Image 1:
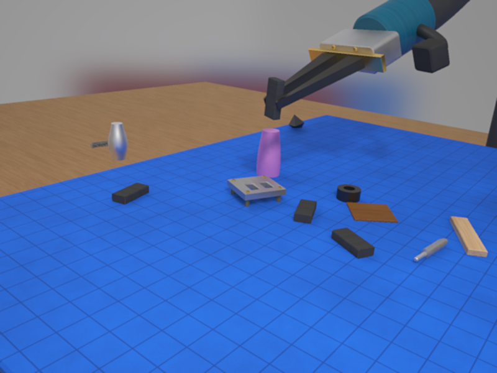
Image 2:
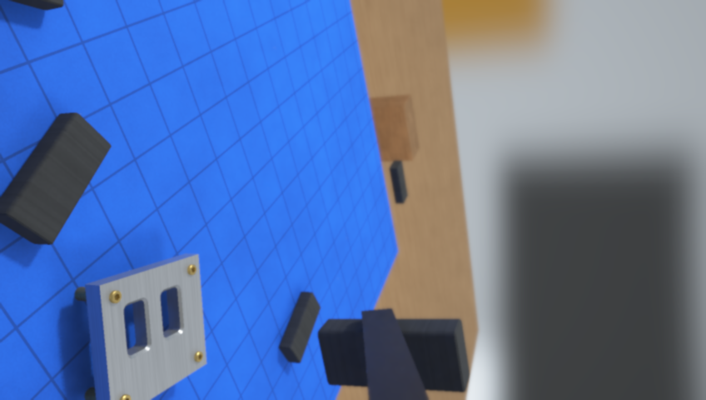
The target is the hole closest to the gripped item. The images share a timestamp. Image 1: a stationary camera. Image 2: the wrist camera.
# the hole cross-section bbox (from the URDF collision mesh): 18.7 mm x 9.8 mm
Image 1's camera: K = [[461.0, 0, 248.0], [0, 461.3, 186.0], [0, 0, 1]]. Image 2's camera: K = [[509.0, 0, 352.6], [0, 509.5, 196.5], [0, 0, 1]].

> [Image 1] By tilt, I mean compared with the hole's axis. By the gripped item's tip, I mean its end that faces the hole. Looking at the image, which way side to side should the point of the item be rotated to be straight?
Right
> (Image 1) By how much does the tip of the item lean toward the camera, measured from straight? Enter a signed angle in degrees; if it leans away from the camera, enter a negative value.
-4°
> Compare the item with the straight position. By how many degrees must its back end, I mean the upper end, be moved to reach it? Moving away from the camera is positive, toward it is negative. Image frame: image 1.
+4°
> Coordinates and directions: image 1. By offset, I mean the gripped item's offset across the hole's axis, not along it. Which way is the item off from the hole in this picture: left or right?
right
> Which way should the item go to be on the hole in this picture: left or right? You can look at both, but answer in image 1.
left
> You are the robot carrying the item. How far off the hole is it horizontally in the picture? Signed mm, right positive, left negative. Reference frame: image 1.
+1 mm
